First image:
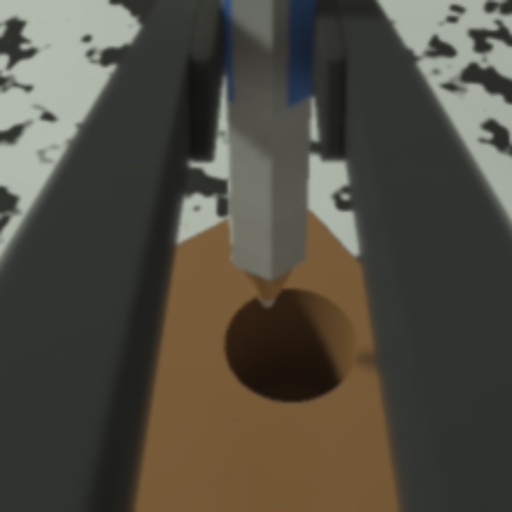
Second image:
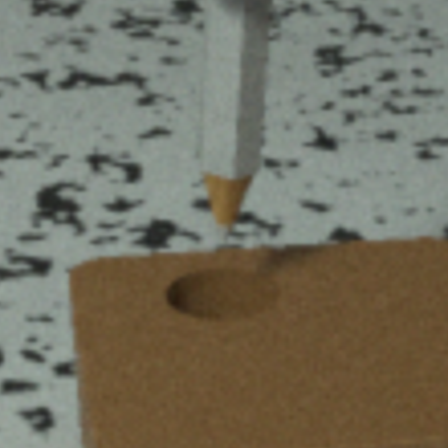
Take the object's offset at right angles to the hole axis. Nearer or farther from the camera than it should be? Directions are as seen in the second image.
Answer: nearer

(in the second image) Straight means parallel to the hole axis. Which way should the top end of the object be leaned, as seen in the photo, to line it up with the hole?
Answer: Left

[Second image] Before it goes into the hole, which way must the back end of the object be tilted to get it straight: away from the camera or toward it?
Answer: The back end must be tilted 3° away from the camera.

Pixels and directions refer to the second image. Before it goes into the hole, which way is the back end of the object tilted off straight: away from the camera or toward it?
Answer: The back end is tilted 3° toward the camera.
